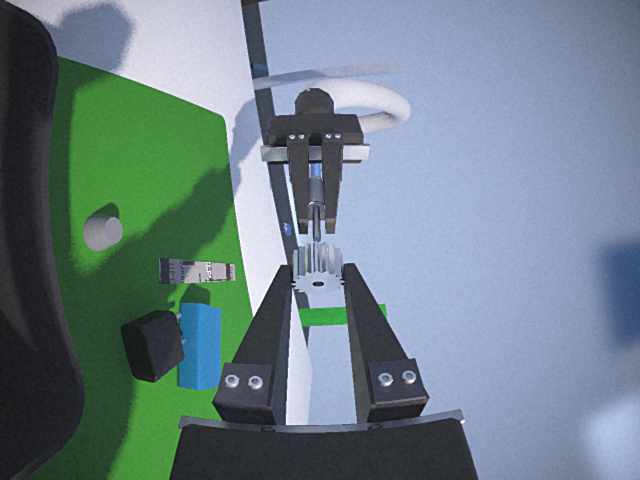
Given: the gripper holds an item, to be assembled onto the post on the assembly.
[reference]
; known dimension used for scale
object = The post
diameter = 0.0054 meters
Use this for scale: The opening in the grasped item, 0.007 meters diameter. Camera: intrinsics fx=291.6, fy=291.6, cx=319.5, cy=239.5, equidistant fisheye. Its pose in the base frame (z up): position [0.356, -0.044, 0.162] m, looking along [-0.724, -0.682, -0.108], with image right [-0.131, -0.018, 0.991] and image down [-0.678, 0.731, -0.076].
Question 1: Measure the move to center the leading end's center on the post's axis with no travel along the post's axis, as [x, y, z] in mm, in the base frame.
[1.6, 0.0, 0.2]
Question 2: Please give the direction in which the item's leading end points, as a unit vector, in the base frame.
[0.13, -0.99, -0.03]
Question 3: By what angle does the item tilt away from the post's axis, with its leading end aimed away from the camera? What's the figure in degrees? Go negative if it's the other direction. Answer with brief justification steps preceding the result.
If it were straight, the item would be seen about 50° from end-on
It's seen about 57° from end-on
Its tail end leans 57 - 50 = 7° farther from the camera, so its leading end points closer to the camera
=> -7
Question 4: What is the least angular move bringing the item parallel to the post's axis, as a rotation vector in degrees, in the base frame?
[0, 0, -8]
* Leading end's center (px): (317, 255)
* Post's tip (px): (316, 239)
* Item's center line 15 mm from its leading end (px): (318, 277)
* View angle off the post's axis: 47°
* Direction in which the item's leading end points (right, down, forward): [-0.03, -0.81, 0.58]
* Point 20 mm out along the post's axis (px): (317, 264)
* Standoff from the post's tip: 12.1 mm
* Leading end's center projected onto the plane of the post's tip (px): (317, 241)
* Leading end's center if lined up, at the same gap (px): (317, 254)
